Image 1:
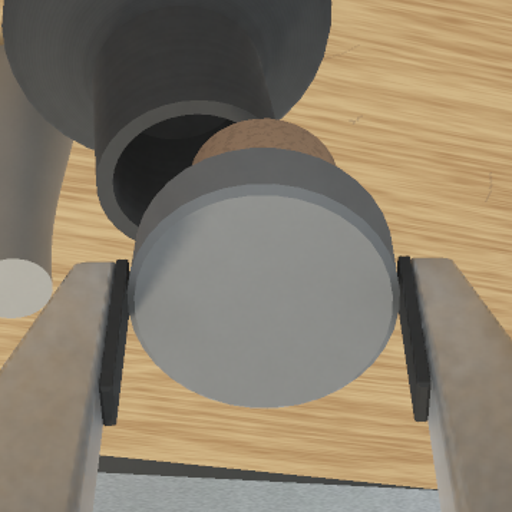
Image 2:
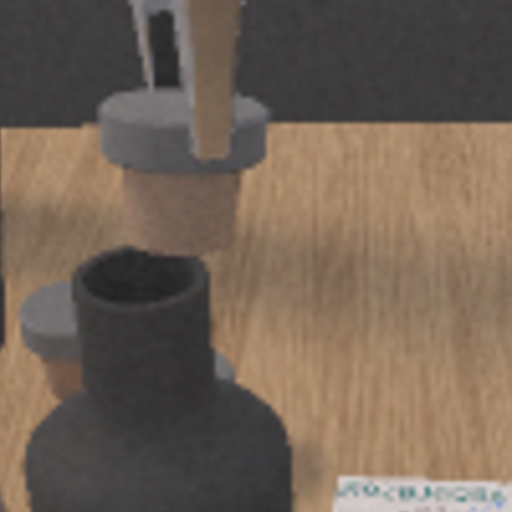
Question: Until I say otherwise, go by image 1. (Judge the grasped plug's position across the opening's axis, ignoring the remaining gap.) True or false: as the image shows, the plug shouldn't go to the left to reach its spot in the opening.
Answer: False
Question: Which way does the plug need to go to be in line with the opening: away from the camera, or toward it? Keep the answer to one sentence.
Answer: It needs to go away from the camera.
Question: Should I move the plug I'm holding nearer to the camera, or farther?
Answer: I should move it farther.
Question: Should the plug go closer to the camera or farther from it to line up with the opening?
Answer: Farther
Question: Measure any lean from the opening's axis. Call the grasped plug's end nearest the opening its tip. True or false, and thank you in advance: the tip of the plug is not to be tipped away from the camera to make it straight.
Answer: True
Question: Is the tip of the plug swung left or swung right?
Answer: It's swung right.
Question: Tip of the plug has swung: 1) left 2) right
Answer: 2
